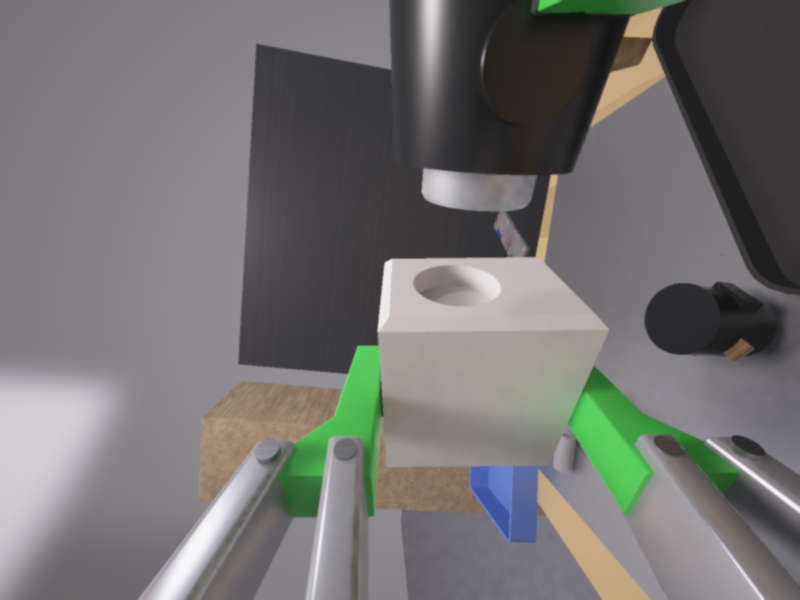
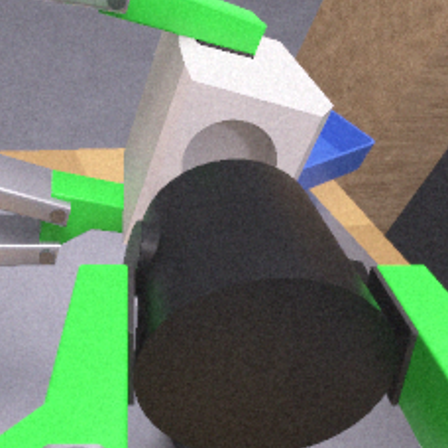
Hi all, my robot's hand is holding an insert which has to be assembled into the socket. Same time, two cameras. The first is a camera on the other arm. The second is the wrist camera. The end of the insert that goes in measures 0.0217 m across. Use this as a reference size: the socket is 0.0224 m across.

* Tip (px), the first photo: [474, 199]
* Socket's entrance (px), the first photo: [455, 283]
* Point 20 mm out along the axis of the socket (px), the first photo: [463, 205]
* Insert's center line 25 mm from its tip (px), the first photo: [498, 41]
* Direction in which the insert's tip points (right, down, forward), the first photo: [-0.03, 0.86, 0.50]
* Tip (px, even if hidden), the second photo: [221, 214]
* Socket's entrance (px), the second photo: [229, 163]
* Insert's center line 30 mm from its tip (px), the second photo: [251, 326]
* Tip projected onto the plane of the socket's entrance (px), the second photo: [207, 162]
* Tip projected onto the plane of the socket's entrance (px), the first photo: [463, 292]
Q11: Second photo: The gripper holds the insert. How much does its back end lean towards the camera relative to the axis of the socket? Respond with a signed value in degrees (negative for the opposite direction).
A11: -3
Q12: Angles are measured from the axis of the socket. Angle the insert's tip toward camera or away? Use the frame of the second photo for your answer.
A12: away
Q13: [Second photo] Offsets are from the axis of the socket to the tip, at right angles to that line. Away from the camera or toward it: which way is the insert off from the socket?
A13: toward
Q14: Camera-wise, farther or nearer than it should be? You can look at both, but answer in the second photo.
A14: Nearer
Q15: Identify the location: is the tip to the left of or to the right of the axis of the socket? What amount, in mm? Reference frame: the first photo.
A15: Right, 2 mm
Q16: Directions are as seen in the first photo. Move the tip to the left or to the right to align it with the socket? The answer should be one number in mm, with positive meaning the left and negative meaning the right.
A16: 2
